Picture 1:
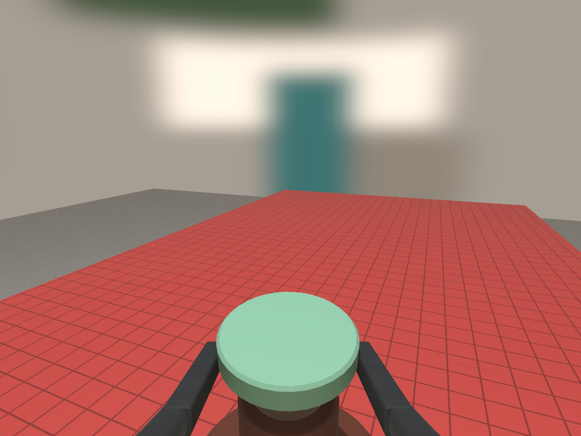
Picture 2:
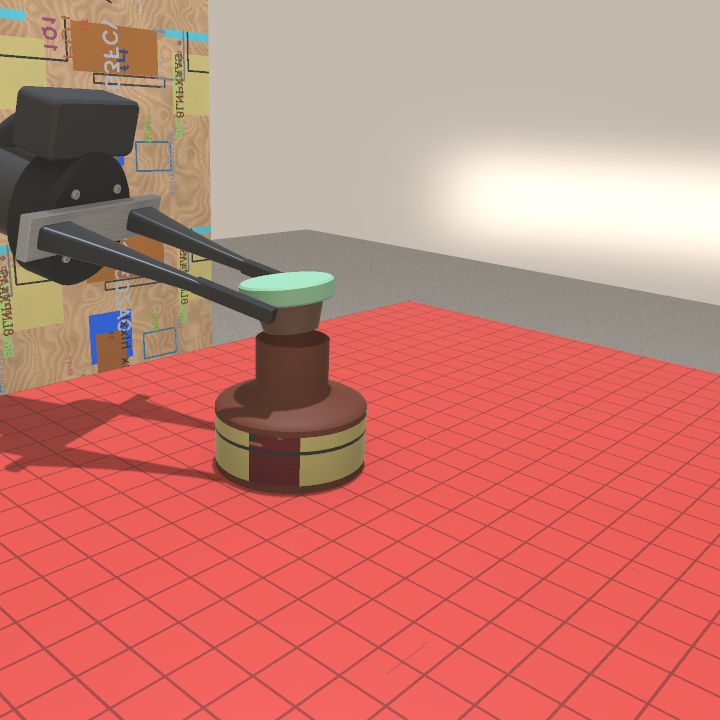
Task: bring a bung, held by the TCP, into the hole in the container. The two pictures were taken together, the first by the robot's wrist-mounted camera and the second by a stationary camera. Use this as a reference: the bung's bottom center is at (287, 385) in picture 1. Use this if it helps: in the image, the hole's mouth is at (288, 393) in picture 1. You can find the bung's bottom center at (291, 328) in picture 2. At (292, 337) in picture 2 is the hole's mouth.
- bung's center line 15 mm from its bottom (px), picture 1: (287, 352)
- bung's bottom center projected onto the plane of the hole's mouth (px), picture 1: (287, 395)
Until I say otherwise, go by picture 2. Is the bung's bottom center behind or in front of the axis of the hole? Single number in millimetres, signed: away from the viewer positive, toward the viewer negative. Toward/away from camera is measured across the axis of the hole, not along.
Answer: 0.5
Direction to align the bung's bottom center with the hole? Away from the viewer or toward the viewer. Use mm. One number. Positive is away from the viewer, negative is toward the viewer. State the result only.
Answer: -0.5
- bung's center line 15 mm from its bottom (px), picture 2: (288, 298)
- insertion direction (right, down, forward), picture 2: [-0.05, 0.95, 0.31]
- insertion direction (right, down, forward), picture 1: [0.00, 0.97, 0.25]
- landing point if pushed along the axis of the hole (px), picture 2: (291, 336)
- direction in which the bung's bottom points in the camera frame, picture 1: [0.00, 0.93, 0.37]
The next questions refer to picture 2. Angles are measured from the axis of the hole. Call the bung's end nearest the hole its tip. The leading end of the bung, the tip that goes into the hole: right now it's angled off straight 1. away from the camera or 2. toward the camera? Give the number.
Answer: 2
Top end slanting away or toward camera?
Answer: away
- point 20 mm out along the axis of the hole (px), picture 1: (288, 345)
